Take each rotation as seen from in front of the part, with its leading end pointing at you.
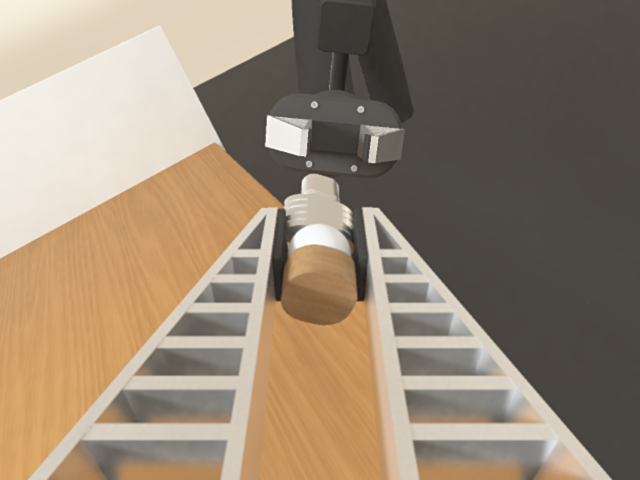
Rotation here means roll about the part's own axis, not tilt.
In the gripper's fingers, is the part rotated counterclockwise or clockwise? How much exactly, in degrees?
counterclockwise, 18.8°
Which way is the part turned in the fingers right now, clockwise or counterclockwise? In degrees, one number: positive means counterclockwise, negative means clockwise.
18.8
